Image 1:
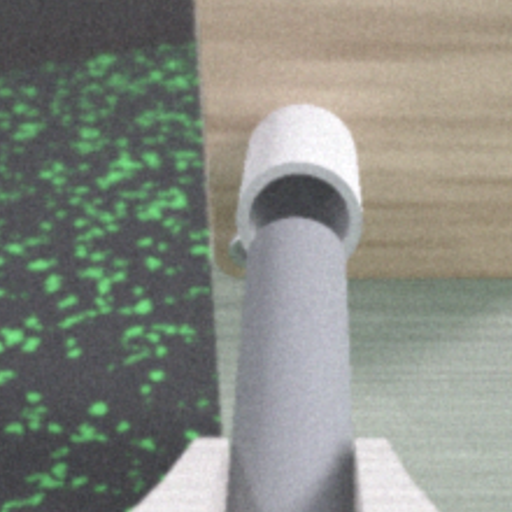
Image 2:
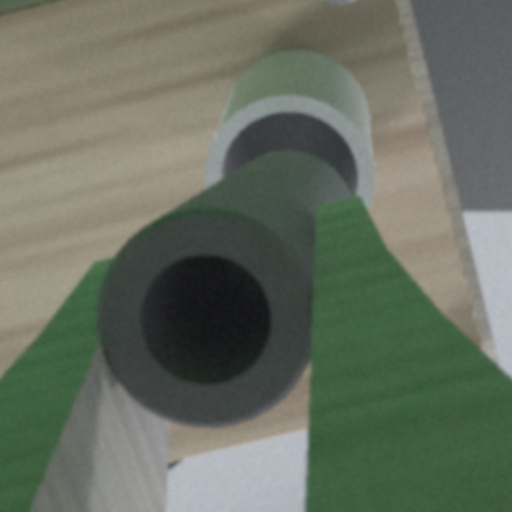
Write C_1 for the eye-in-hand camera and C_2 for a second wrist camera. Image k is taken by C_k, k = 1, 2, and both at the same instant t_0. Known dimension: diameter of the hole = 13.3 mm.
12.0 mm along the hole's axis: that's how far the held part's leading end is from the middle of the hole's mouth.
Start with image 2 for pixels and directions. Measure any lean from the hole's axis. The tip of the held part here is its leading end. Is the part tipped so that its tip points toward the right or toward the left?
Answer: Its tip points toward the right.
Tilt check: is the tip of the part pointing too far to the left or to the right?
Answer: right
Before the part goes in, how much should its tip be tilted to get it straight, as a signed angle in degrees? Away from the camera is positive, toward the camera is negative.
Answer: -10°
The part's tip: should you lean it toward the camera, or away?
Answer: toward
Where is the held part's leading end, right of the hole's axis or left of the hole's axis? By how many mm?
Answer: Right, 0.3 mm
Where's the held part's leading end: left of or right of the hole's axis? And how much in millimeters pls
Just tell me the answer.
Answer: Right, 0.3 mm
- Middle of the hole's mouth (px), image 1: (299, 222)
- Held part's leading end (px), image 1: (296, 259)
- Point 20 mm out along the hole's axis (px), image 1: (297, 291)
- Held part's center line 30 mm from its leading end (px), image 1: (292, 440)
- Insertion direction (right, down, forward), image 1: [-0.03, -0.54, 0.84]
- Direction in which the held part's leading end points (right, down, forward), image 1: [-0.03, -0.69, 0.72]
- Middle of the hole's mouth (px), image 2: (289, 178)
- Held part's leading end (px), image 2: (288, 216)
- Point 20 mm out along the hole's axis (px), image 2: (281, 241)
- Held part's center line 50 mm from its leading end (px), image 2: (207, 317)
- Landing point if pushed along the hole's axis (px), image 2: (292, 180)
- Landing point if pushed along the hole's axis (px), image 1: (297, 220)
